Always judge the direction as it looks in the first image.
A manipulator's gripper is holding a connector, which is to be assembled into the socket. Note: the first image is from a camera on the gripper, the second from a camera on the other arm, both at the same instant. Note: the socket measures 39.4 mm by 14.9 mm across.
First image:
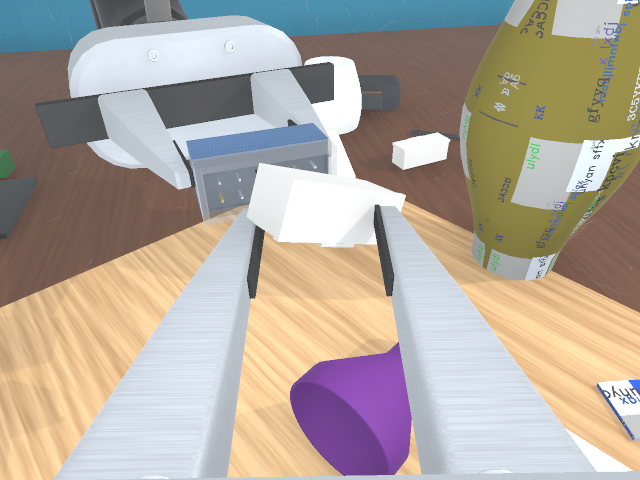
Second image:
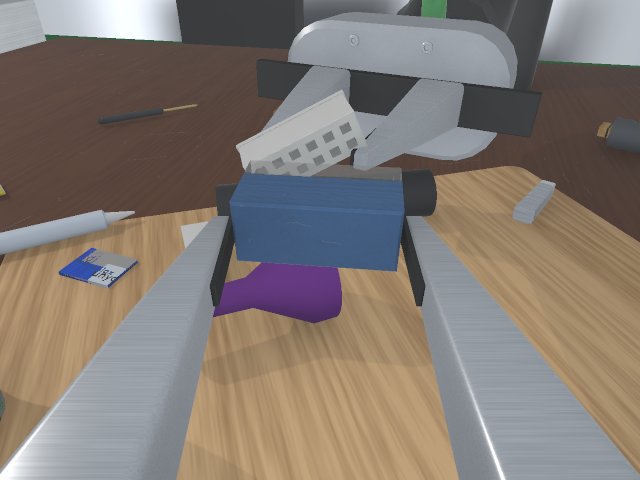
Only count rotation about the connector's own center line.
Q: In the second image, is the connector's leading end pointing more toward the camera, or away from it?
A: Toward
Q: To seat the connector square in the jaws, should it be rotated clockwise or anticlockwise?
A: Anticlockwise
